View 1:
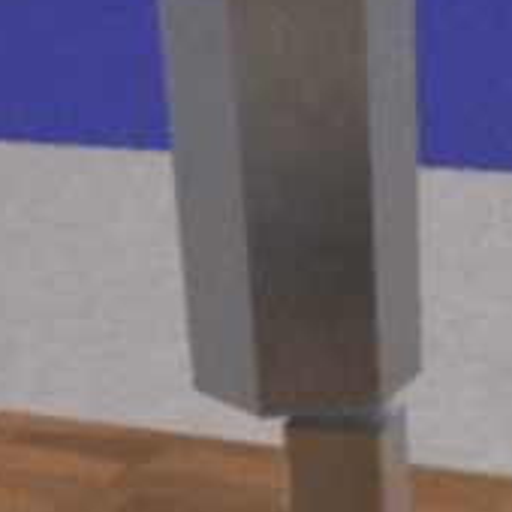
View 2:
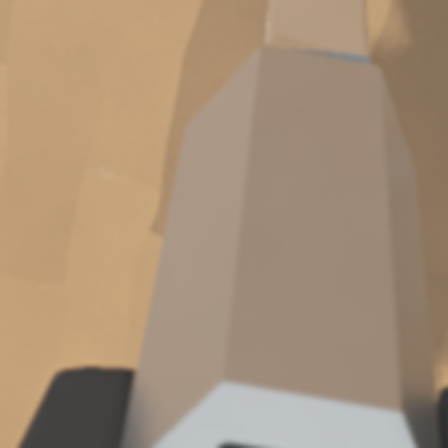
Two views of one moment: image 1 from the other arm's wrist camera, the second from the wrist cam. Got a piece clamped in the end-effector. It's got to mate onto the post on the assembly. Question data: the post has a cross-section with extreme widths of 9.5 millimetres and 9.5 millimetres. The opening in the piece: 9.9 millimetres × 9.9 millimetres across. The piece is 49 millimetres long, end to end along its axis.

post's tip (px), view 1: x=345, y=413
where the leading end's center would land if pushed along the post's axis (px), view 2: x=301, y=133
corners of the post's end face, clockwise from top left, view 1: x=311, y=393, x=407, y=399, x=381, y=434, x=279, y=427
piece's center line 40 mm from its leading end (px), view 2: x=287, y=420
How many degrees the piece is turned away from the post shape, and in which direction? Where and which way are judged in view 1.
6.7° clockwise
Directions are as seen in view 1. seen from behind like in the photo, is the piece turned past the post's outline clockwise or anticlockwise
clockwise
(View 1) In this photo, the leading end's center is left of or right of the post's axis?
left
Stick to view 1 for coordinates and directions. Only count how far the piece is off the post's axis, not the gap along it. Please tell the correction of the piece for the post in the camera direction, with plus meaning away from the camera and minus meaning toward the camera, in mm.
-1.8 mm
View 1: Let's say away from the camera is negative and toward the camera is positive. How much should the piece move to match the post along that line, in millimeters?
+1.8 mm
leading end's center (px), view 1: x=309, y=382
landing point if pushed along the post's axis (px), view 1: x=310, y=408
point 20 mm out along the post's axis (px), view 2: x=309, y=208
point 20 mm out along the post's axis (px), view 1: x=334, y=191
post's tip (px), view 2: x=312, y=99
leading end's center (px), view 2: x=300, y=146
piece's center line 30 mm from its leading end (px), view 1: x=289, y=36
